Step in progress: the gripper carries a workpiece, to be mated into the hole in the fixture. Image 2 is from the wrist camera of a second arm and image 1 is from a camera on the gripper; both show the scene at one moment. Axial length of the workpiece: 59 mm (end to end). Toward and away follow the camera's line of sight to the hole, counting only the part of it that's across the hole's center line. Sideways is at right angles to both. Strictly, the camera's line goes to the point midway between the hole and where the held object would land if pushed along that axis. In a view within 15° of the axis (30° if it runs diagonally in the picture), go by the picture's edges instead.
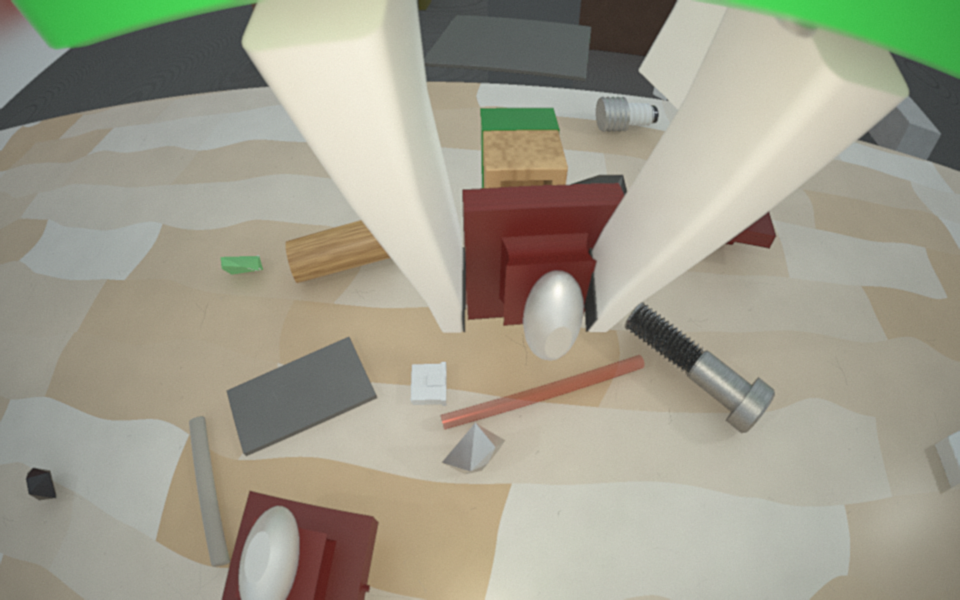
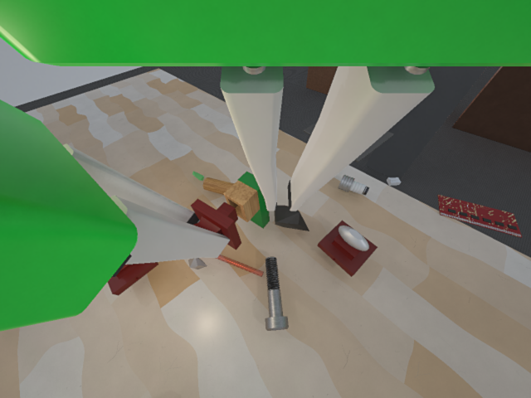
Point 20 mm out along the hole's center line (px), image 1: (530, 245)
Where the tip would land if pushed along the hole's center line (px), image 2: (235, 206)
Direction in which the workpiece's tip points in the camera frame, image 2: [0.55, -0.67, 0.49]
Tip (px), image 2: (231, 210)

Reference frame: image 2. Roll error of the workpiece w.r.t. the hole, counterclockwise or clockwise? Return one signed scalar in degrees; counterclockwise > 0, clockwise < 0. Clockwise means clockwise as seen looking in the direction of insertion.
-1

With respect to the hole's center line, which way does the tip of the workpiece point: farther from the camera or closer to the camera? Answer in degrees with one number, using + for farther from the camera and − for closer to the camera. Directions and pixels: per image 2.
3

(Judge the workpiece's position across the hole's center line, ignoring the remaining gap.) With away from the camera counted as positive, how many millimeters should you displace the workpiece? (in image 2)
4 mm
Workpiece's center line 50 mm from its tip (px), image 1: (553, 319)
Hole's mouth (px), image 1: (525, 207)
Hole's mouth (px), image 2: (236, 208)
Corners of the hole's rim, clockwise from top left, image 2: (227, 198), (239, 206), (243, 218), (232, 211)
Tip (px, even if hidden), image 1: (527, 209)
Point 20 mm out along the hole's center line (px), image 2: (224, 220)
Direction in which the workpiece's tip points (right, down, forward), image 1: [-0.09, -0.78, 0.62]
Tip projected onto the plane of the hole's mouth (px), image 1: (526, 198)
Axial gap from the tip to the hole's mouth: 6 mm
